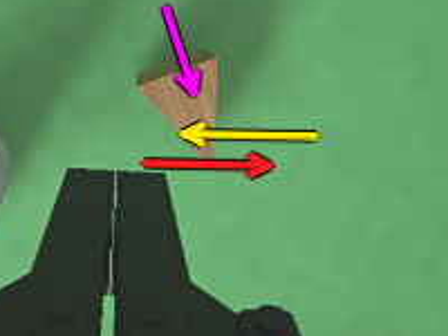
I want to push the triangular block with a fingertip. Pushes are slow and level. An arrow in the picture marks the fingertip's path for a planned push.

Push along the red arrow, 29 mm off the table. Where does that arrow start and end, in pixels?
From [145, 163] to [269, 165]

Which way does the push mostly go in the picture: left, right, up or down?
right

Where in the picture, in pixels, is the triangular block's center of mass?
[185, 97]

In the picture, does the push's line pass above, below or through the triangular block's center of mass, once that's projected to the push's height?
Below it

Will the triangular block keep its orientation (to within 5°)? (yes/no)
no
